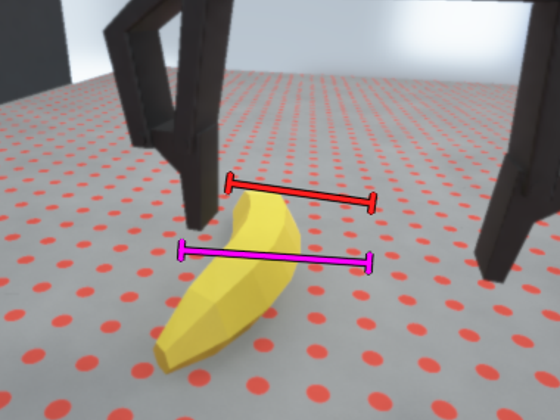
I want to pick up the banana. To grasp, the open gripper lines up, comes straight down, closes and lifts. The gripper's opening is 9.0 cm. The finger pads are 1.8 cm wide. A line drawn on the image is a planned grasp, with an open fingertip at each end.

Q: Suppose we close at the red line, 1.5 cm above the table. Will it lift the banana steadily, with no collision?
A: No.
